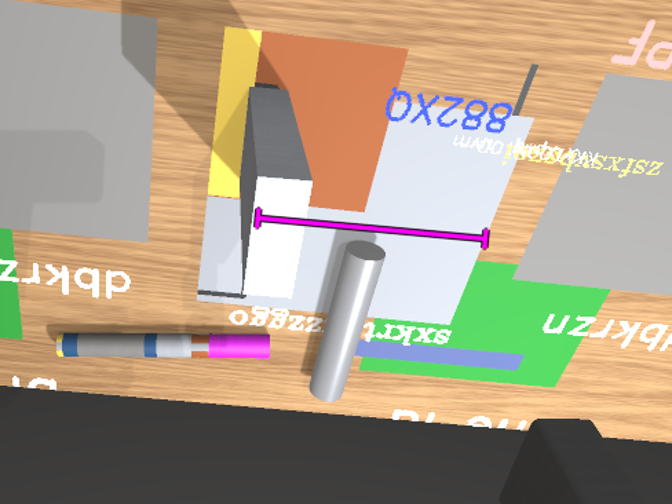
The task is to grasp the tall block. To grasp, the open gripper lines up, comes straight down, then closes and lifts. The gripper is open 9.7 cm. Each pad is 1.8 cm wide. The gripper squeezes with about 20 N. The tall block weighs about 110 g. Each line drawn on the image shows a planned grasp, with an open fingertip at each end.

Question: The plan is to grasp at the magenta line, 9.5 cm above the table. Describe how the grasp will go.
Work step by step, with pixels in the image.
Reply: Open fingertips: [257, 218] and [485, 238]
Way in: a finger hits the tall block at [252, 217].
Answer: A finger hits the tall block on the way in.
